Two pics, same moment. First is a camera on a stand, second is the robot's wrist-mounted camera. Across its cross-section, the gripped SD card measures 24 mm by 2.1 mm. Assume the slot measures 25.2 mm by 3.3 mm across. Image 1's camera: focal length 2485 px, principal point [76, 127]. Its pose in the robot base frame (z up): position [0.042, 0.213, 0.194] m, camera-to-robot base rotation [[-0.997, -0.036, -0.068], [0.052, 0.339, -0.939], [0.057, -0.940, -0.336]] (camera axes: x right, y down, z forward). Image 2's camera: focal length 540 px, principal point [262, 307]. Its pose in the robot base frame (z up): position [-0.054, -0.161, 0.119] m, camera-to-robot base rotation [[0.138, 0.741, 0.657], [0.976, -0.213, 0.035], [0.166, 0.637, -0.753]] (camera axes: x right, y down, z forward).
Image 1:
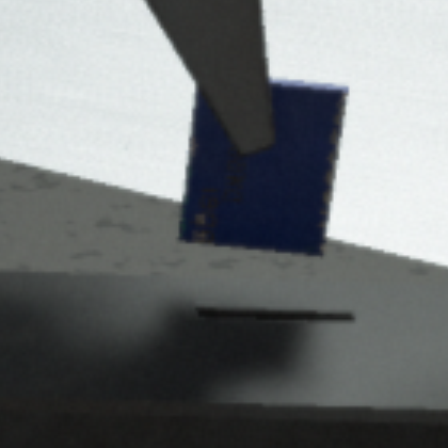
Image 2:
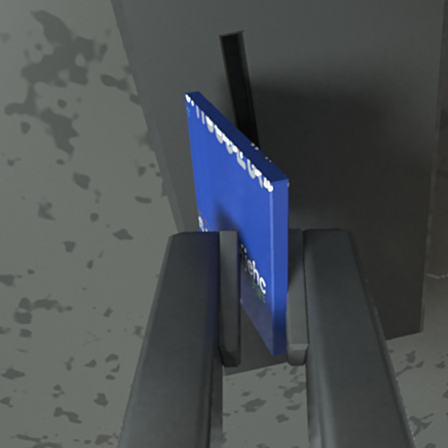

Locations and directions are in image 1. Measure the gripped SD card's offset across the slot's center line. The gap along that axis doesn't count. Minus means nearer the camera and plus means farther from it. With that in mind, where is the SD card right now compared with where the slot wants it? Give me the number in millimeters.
+8.5 mm
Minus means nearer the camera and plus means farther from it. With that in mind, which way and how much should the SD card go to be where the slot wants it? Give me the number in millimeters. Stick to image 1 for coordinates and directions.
-8.5 mm
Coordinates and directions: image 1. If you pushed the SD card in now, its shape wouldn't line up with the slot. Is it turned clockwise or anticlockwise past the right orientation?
It's turned clockwise past it.
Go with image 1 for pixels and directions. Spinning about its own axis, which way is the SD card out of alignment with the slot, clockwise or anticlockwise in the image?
It's out clockwise.
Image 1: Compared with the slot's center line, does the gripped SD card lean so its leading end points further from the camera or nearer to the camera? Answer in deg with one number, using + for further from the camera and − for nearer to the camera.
12
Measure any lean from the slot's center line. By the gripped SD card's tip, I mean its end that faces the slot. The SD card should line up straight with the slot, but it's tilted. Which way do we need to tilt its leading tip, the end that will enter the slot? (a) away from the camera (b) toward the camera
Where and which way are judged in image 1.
b
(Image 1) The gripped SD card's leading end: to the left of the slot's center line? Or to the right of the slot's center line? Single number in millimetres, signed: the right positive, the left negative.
-5.0
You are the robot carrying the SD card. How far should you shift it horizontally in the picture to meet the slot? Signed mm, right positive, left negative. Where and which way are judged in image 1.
+5.0 mm
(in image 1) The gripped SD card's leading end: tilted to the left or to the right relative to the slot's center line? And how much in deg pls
2° left
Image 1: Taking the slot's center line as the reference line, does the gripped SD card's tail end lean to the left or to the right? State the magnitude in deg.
2° right
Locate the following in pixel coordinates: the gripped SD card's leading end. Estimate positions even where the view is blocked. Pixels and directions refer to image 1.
[250, 246]
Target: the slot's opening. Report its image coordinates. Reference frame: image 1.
[275, 314]
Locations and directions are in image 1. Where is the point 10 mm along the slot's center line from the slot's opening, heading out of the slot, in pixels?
[280, 257]
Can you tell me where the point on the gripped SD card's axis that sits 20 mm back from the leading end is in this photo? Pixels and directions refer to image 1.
[264, 144]
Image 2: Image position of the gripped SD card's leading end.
[199, 170]
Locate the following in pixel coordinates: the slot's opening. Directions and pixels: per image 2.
[245, 116]
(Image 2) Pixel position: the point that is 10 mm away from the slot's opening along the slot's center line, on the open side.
[255, 141]
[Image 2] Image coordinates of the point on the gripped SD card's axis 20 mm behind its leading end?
[243, 229]
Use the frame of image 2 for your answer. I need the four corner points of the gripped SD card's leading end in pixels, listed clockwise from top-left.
[184, 92], [198, 90], [212, 234], [200, 237]
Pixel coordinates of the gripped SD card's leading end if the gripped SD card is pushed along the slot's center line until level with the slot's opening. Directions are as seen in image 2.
[195, 148]
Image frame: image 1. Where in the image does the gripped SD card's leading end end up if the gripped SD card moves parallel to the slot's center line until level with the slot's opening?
[246, 291]
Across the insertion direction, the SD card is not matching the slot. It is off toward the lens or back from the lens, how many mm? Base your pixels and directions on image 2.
Back from the lens, 3.0 mm.
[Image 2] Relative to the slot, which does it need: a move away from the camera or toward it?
toward
